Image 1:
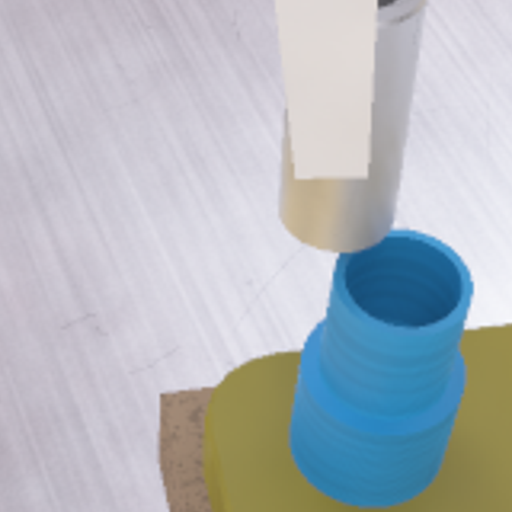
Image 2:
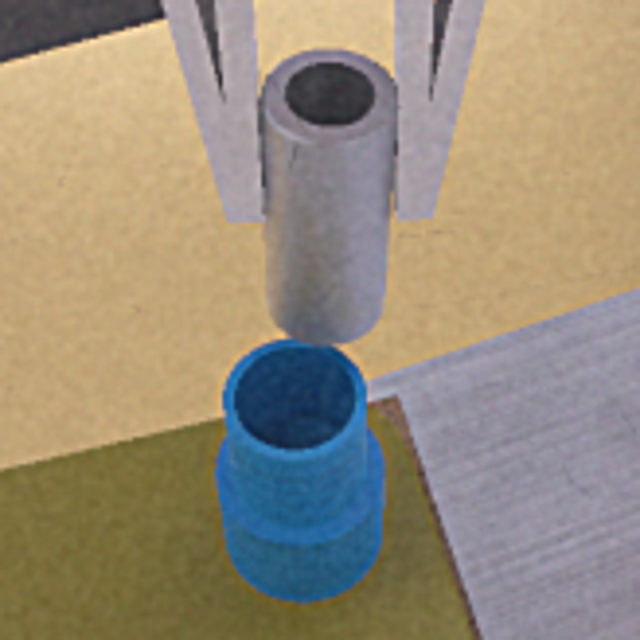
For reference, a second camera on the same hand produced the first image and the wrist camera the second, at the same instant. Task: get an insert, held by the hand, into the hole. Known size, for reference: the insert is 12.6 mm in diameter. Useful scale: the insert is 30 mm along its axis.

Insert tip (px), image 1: (336, 209)
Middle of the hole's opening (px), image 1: (403, 280)
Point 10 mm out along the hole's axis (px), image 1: (418, 218)
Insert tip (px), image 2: (325, 298)
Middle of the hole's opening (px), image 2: (295, 397)
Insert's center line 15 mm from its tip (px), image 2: (327, 203)
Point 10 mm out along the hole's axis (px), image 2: (291, 345)
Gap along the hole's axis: 6.6 mm
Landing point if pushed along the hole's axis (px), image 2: (326, 333)
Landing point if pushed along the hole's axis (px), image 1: (329, 251)
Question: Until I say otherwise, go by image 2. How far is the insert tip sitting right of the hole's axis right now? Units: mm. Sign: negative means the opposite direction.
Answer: 3.7
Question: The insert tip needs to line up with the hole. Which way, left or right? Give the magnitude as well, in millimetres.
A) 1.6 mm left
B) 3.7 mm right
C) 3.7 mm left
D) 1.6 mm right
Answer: C
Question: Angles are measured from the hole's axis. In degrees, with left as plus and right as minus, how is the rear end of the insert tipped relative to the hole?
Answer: -2°
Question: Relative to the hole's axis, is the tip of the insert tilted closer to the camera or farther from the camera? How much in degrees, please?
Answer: 2° closer
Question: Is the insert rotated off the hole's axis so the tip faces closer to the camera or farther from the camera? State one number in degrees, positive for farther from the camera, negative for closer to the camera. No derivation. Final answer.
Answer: -2
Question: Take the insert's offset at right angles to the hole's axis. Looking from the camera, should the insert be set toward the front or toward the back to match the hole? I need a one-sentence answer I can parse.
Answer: It should be set toward the front.
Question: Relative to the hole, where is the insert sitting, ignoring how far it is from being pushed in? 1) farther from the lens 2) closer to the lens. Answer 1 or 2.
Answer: 1
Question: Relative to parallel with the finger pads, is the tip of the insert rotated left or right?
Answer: Left
